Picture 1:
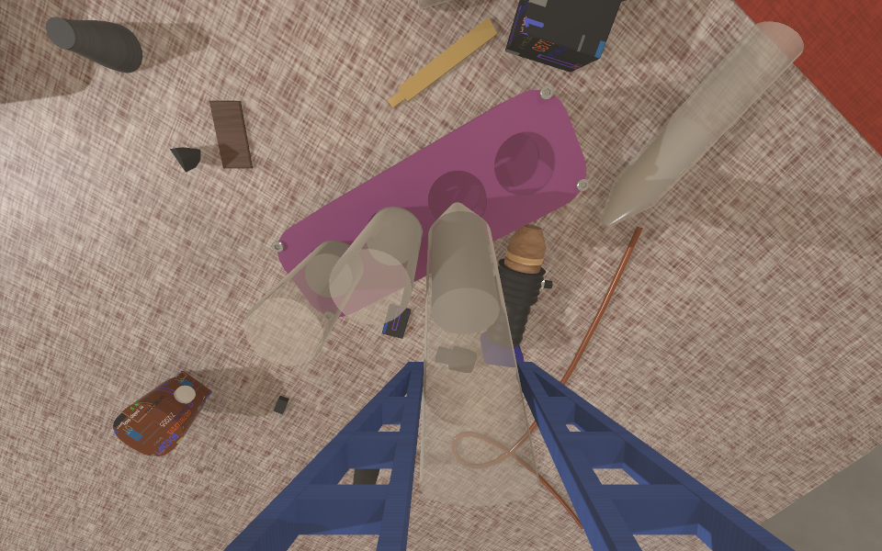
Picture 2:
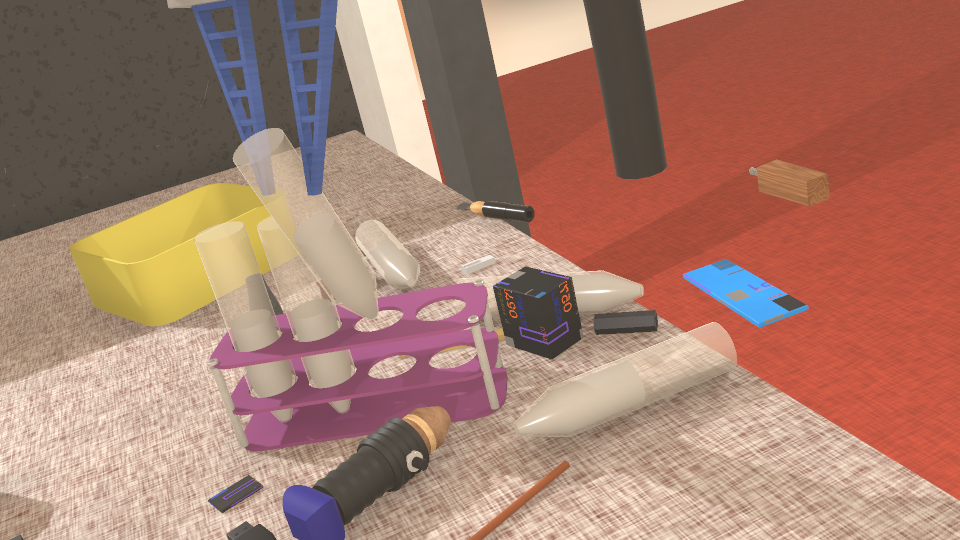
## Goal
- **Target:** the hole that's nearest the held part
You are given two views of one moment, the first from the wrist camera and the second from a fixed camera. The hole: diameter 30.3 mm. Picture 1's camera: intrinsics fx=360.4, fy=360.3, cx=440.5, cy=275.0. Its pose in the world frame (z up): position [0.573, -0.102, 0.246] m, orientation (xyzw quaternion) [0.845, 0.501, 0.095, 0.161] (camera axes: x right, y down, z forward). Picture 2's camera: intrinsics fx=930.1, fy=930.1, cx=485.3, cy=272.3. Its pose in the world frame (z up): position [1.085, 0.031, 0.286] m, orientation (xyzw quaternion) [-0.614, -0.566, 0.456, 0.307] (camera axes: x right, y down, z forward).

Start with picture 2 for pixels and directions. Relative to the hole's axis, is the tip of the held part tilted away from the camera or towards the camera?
away
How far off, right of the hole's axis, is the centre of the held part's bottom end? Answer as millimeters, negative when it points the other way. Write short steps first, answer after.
Tip at [373, 316], hole at [378, 318]
Gap along the axis ≈ 3.5 mm
Pushed straight in, it lands at [374, 321]
Its miss has a component of 4.1 px left
Scale that way ≈ 1.72 px/mm
Offset = 4.1 / 1.72 = 2.4 mm
Final answer: -2.4
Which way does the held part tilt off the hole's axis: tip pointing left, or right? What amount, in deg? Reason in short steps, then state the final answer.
Tip at [373, 316]
50 mm back along its center line: [332, 256]
If it were straight, that would be at [350, 238]
The difference has a component of 21.6 px left
At about 1.82 px/mm, that's 21.6 / 1.82 = 11.9 mm
Its rear end leans asin(11.9 / 50) = 14° that way, so its tip points right
Final answer: right, 14°
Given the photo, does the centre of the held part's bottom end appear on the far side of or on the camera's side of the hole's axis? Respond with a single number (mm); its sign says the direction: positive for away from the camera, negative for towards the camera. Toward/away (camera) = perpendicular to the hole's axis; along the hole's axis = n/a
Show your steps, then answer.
Tip at [373, 316], hole at [378, 318]
Gap along the axis ≈ 3.5 mm
Pushed straight in, it lands at [374, 321]
Its miss has a component of 1.5 px towards the camera
Scale that way ≈ 0.71 px/mm
Offset = 1.5 / 0.71 = 2.1 mm
Final answer: -2.1
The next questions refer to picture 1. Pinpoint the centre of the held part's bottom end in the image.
[457, 208]
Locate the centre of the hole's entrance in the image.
[457, 201]
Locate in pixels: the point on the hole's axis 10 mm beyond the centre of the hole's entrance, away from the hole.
[458, 204]
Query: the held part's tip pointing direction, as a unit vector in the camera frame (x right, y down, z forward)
[-0.01, -0.66, 0.75]
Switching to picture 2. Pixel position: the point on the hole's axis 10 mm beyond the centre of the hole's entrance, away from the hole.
[373, 303]
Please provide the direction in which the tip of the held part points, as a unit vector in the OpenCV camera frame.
[0.37, 0.69, 0.62]
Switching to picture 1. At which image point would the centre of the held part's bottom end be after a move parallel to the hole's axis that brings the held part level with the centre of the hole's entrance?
[456, 207]
